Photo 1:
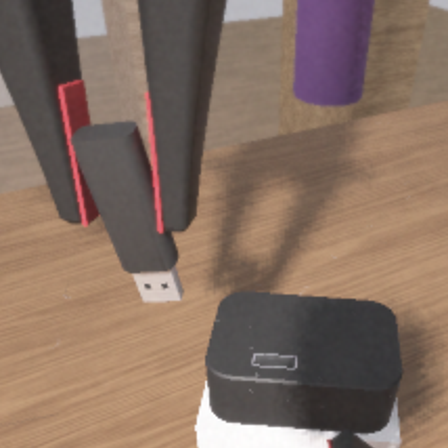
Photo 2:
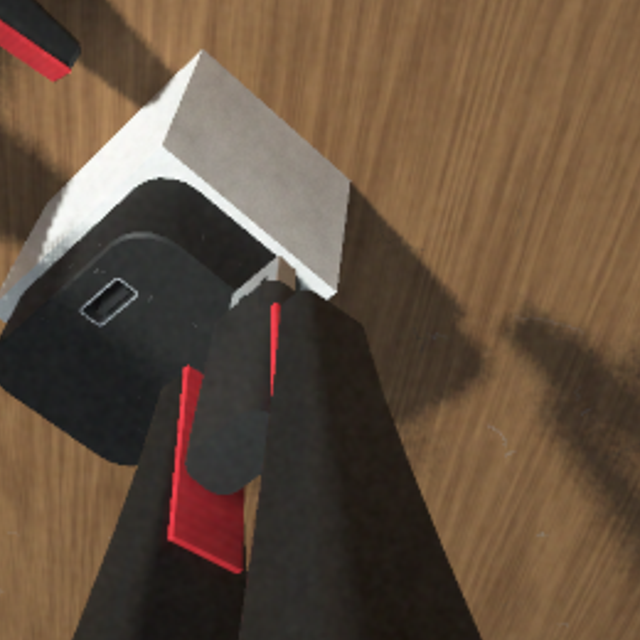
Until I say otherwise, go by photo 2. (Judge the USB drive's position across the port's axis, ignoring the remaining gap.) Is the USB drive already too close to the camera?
Yes

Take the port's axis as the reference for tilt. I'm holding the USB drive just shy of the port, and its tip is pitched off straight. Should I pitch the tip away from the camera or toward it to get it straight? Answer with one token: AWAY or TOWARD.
TOWARD

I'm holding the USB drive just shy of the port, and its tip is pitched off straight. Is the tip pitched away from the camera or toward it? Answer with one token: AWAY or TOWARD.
AWAY

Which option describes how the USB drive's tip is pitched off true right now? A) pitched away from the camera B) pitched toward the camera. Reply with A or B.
A

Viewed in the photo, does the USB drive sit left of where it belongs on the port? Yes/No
No
